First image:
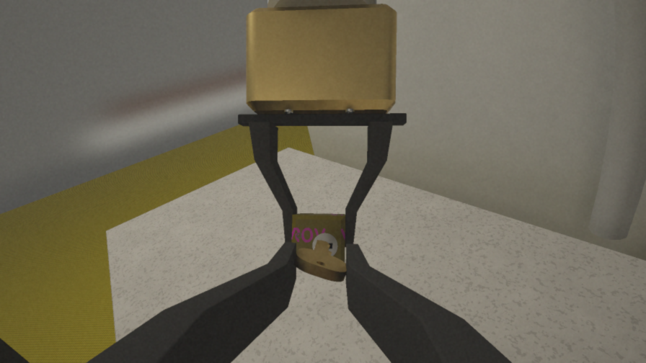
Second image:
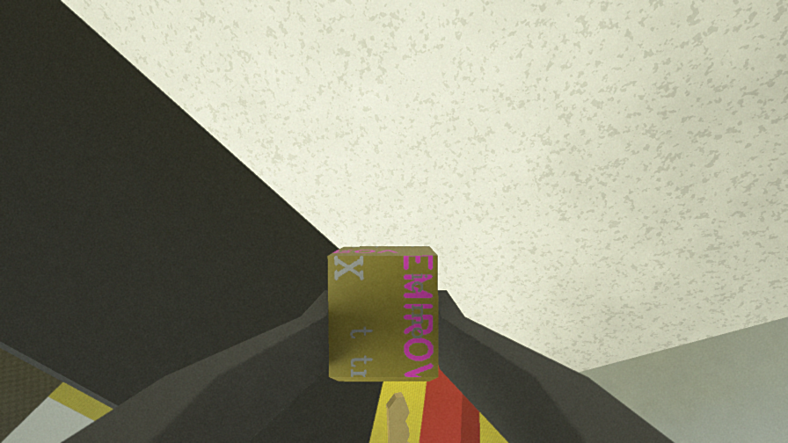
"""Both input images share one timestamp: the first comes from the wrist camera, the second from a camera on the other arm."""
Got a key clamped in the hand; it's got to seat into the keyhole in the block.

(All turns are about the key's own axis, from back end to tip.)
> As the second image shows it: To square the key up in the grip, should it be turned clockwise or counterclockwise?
clockwise

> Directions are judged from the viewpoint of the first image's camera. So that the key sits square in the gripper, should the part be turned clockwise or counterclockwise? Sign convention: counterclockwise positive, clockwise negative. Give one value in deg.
17
